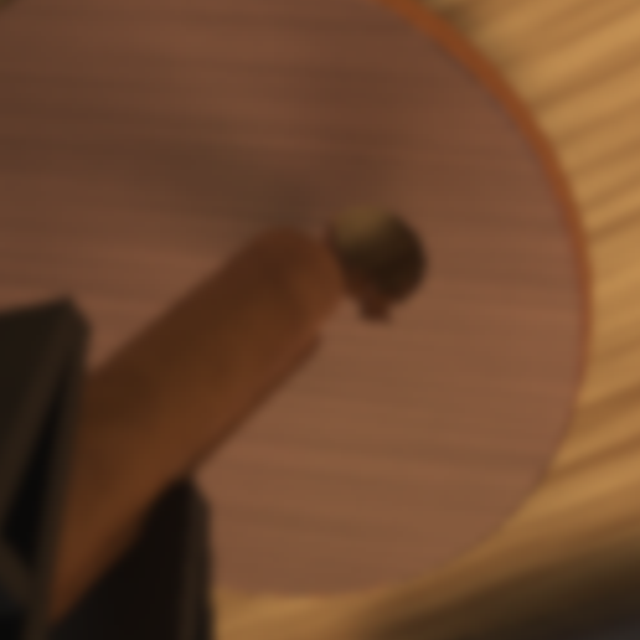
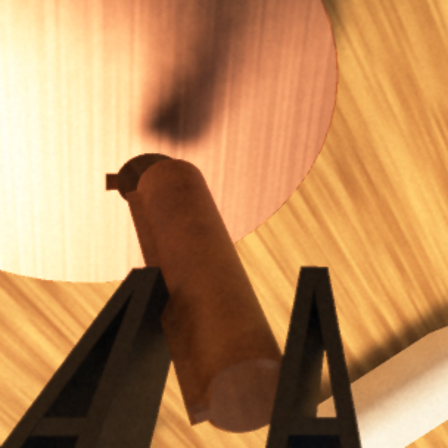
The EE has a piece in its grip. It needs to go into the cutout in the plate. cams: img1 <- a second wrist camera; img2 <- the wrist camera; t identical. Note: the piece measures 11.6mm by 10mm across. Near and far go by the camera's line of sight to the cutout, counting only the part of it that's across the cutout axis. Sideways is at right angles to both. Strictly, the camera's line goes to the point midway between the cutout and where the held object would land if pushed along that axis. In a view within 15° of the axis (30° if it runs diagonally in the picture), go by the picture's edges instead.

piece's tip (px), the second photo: (171, 186)
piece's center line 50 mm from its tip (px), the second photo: (246, 389)
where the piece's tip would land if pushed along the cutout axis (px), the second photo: (164, 155)
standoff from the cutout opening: 9 mm
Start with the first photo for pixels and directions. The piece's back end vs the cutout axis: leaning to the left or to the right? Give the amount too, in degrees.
left, 7.3°
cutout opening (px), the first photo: (372, 257)
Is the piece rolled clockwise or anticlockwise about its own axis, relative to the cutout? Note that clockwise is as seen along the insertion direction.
anticlockwise
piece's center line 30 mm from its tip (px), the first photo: (121, 432)
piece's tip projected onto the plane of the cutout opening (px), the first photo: (324, 235)
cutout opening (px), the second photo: (151, 181)
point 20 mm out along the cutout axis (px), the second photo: (165, 256)
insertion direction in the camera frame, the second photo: [-0.35, -0.57, 0.74]
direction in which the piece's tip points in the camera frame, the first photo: [0.33, -0.38, 0.86]
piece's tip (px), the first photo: (294, 276)
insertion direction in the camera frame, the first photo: [0.21, -0.43, 0.88]
